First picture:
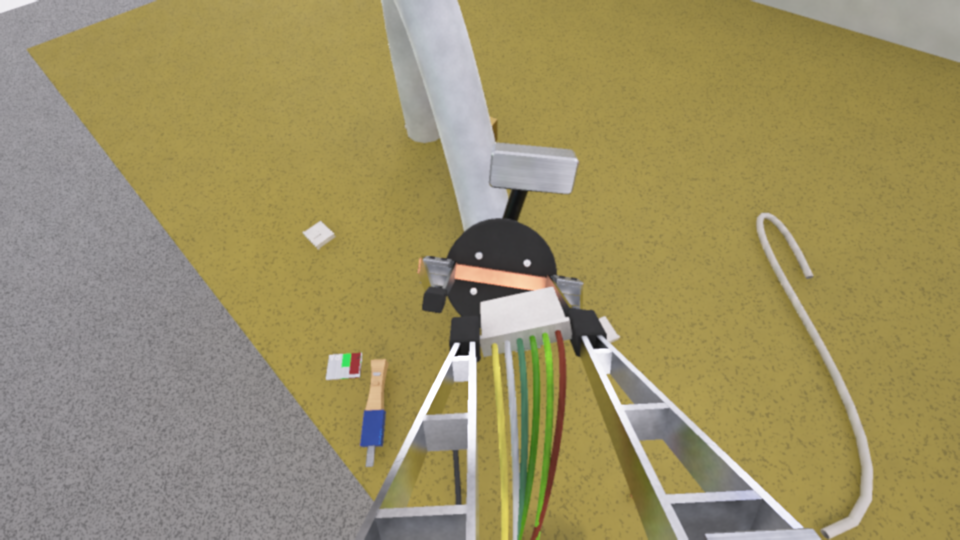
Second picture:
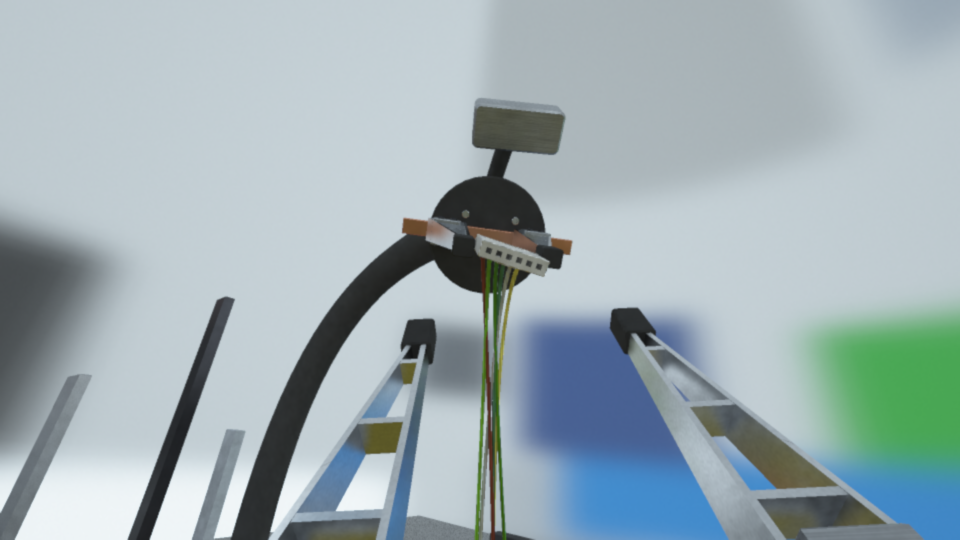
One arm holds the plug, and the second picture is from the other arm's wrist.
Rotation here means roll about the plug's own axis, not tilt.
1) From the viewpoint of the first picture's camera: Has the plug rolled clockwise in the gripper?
No
